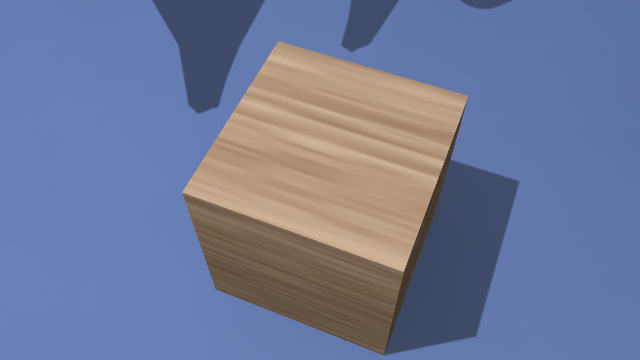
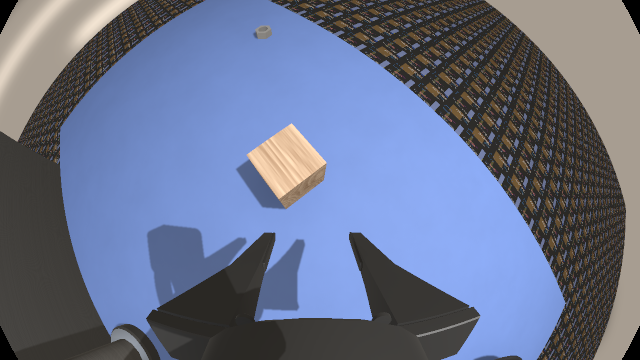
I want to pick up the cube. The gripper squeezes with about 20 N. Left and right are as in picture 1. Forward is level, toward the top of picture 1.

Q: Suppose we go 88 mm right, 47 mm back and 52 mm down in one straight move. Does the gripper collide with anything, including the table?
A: Yes
